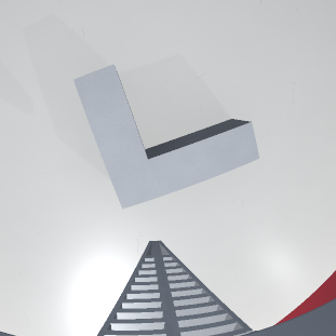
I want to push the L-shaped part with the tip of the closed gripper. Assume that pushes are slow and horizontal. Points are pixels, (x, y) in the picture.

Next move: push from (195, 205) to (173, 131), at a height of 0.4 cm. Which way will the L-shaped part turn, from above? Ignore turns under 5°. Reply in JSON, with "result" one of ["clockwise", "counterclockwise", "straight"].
{"result": "counterclockwise"}
